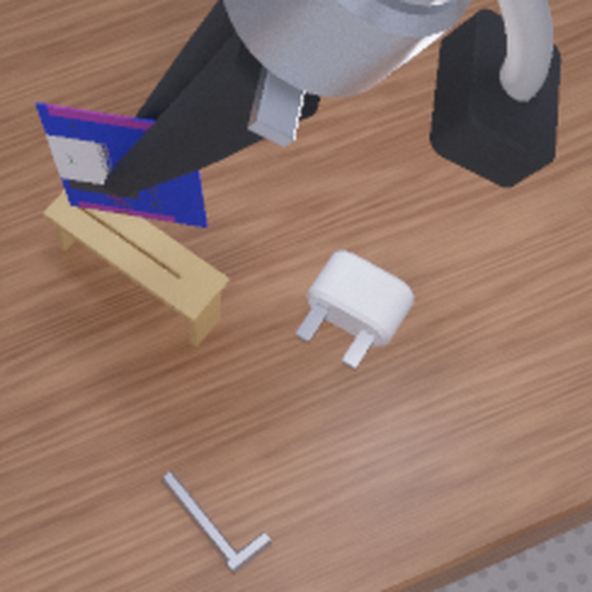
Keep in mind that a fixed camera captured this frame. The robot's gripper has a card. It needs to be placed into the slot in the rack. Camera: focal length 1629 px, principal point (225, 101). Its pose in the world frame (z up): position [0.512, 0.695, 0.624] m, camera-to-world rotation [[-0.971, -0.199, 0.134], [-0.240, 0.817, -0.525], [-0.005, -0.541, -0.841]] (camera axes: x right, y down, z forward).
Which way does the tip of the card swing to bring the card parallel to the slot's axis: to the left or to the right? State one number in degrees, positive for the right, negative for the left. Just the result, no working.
-3.4
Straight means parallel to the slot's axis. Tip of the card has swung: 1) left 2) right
2
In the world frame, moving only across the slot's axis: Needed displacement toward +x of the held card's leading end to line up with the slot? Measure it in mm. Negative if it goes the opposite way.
9.7
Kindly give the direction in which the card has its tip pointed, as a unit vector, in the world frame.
[-0.02, -0.11, -0.99]
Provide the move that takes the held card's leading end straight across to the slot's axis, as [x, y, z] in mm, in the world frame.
[9.7, -10.3, 0.0]
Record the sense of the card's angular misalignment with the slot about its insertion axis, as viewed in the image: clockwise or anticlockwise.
anticlockwise
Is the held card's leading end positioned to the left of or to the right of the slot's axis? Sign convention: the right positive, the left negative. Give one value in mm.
5.3
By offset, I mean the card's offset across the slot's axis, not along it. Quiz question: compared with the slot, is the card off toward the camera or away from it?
Toward it
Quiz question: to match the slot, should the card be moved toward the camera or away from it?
Away from it
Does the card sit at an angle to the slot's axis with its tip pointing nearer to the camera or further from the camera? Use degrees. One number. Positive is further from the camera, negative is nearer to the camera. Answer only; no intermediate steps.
5.2
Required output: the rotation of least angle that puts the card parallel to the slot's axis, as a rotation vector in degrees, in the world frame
[6, -1, 0]
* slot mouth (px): (127, 240)
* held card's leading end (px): (138, 216)
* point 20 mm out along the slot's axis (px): (125, 216)
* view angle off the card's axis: 23.9 deg
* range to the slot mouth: 66.9 cm
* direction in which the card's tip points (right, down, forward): [0.05, 0.46, 0.89]
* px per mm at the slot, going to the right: 2.5
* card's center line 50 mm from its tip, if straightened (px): (131, 148)
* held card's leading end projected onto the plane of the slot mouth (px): (144, 267)
